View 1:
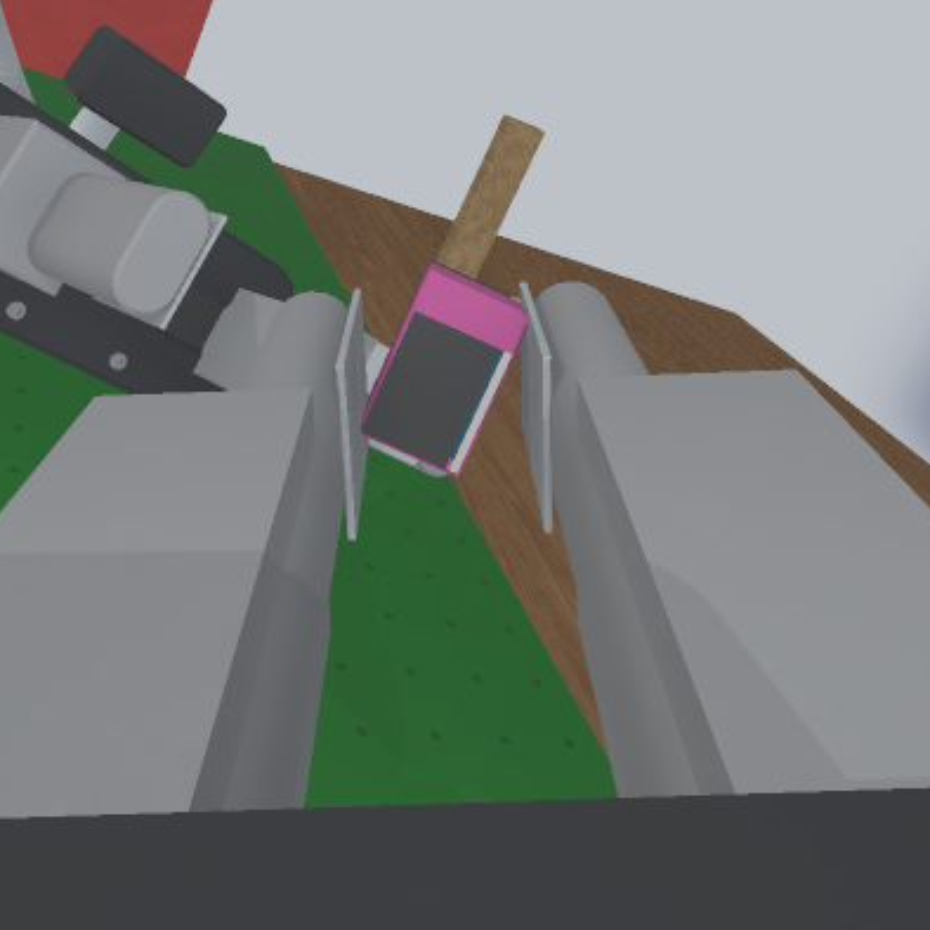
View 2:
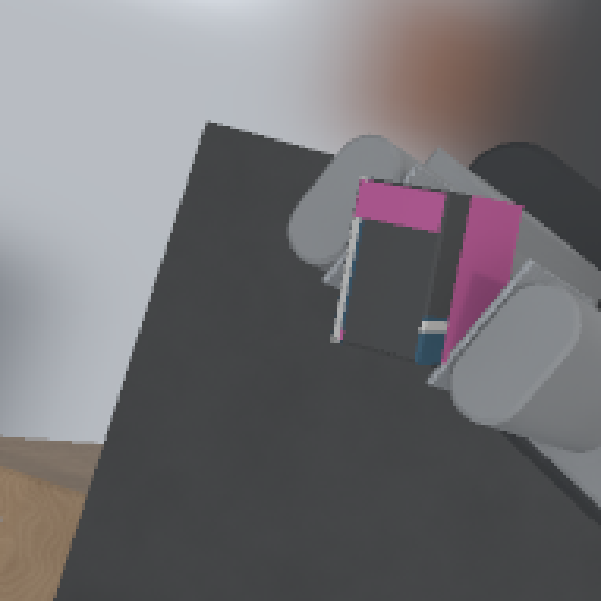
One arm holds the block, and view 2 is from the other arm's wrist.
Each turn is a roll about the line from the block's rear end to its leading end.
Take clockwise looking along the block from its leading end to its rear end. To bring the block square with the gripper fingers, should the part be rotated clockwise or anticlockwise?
clockwise

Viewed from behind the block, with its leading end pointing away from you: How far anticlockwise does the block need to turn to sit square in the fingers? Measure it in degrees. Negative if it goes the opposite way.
26.8

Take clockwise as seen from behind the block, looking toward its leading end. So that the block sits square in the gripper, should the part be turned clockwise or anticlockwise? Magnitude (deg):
anticlockwise, 26.8 deg

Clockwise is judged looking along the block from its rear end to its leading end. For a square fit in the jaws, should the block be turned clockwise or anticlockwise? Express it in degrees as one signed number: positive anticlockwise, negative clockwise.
26.8

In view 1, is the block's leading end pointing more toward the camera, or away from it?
away
